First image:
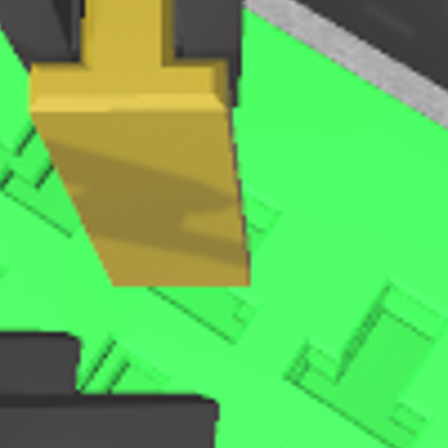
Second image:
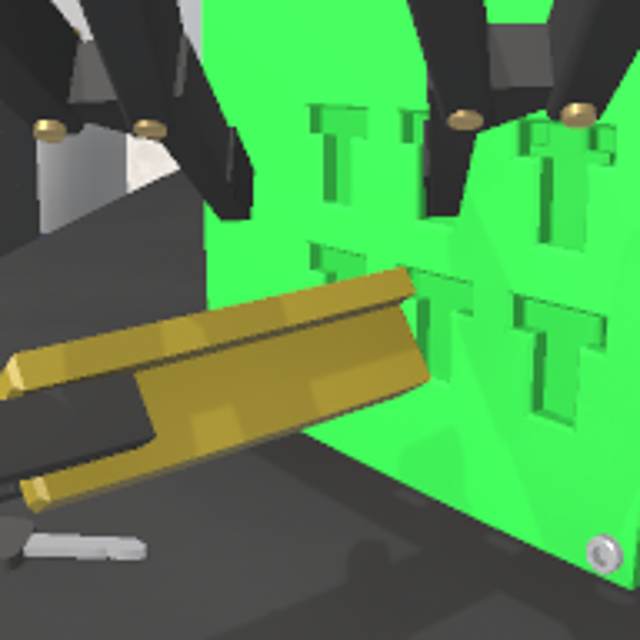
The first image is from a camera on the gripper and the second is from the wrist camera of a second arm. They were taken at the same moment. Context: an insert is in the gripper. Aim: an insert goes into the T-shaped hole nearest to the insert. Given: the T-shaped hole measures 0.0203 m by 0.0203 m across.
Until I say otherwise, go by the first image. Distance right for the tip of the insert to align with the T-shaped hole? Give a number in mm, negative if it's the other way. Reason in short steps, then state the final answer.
Tip at (182, 223), T-shaped hole at (214, 247)
Gap along the axis ≈ 11.1 mm
Pushed straight in, it lands at (188, 241)
Its miss has a component of 26.5 px left
Scale that way ≈ 6.55 px/mm
Offset = 26.5 / 6.55 = 4.0 mm
Answer: 4.0

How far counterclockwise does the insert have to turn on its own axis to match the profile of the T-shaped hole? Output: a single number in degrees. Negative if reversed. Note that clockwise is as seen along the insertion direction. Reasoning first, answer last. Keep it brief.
Across its tip, its midline runs from (123, 223) to (241, 222)
Matched to the T-shaped hole, that would run from (134, 192) to (231, 254)
So it's rolled about 34° counterclockwise
Answer: -34

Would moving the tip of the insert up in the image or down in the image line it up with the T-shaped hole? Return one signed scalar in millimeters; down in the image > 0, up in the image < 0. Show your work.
Tip at (182, 223), T-shaped hole at (214, 247)
Gap along the axis ≈ 11.1 mm
Pushed straight in, it lands at (188, 241)
Its miss has a component of 6.3 px up in the image
Scale that way ≈ 6.39 px/mm
Offset = 6.3 / 6.39 = 1.0 mm
Answer: 1.0

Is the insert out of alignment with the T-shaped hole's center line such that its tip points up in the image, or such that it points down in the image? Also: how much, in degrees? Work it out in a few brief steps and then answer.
Tip at (182, 223)
50 mm back along its center line: (149, 97)
If it were straight, that would be at (149, 114)
The difference has a component of 17.0 px up in the image
At about 8.28 px/mm, that's 17.0 / 8.28 = 2.1 mm
Its rear end leans asin(2.1 / 50) = 2° that way, so its tip points down in the image
Answer: Down, 2 degrees
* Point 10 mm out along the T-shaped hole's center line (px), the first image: (210, 231)
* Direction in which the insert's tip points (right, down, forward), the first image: [0.05, 0.34, 0.94]
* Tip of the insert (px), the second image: (400, 336)
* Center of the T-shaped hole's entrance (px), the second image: (430, 328)
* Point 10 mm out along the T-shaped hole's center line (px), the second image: (390, 337)
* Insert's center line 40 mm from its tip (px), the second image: (208, 390)
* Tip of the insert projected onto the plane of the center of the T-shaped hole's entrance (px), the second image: (445, 325)

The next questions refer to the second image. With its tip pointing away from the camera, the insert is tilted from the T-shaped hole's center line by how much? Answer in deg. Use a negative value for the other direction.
1
